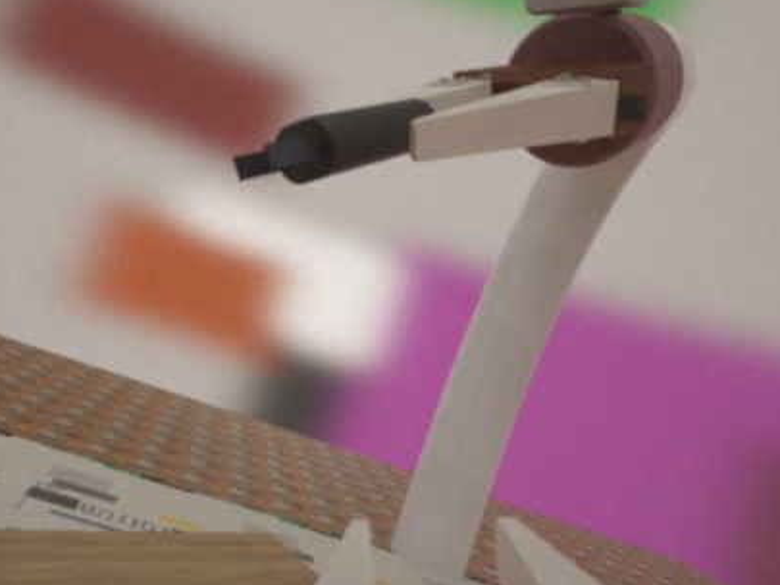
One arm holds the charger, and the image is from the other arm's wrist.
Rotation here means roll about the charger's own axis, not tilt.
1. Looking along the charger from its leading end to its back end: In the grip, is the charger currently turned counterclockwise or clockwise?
Counterclockwise
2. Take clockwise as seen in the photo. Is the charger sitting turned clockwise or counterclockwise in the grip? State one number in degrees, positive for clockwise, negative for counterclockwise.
-18
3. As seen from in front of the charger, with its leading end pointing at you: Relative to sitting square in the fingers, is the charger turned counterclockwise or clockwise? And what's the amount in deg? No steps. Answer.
18 degrees counterclockwise
